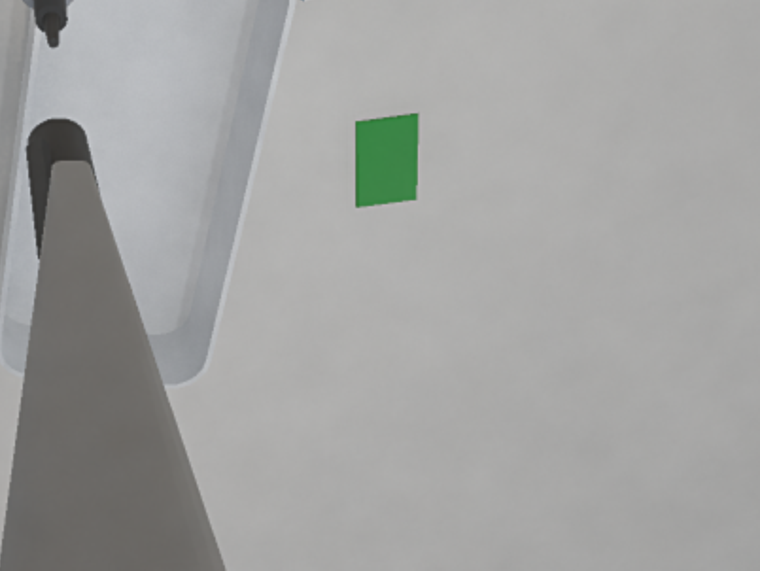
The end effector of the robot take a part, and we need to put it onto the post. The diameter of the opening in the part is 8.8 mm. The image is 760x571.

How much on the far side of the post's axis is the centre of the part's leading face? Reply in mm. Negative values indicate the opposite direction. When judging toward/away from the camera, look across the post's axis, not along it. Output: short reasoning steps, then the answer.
Leading end at (57,142), post at (53,43)
Gap along the axis ≈ 24.4 mm
Pushed straight on, it lands at (51,72)
Its miss has a component of 29.1 px away from the camera
Scale that way ≈ 3.87 px/mm
Offset = 29.1 / 3.87 = 7.5 mm
Answer: 7.5

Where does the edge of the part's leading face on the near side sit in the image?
(54,117)

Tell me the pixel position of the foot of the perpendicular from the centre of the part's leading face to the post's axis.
(60,110)
